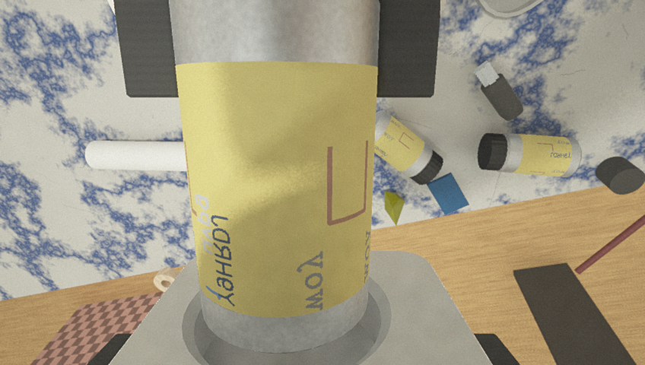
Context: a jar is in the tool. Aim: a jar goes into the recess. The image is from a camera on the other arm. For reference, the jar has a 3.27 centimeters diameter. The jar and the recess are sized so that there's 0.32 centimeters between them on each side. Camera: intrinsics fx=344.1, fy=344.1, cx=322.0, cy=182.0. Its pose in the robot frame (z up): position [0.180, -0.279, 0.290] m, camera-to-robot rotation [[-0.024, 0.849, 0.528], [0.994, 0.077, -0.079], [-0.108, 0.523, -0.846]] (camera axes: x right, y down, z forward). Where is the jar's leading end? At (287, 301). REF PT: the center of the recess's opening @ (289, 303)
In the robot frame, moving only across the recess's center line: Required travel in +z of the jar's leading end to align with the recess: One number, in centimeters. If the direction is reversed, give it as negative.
-0.28
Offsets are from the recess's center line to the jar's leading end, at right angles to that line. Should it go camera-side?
No.
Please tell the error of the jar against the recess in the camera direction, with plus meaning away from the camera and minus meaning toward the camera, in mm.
-2.9 mm
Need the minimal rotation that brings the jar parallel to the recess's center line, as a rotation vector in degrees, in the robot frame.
[0, 0, 0]
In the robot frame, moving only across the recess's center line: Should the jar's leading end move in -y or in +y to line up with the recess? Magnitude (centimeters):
0.01 cm -y
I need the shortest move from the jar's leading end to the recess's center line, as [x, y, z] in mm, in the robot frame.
[0.8, -0.1, -2.8]
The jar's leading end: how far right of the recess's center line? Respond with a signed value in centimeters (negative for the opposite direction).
-0.05
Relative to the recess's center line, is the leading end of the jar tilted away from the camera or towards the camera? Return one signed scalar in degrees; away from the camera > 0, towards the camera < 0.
0
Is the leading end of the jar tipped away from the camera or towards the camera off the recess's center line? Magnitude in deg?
0°
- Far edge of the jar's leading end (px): (286, 266)
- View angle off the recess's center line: 55°
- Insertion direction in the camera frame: [0.00, 0.96, 0.26]
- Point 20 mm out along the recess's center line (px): (286, 216)
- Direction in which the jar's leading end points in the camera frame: [0.00, 0.96, 0.27]
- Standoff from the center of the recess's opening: 0.24 cm
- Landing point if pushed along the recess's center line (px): (287, 311)
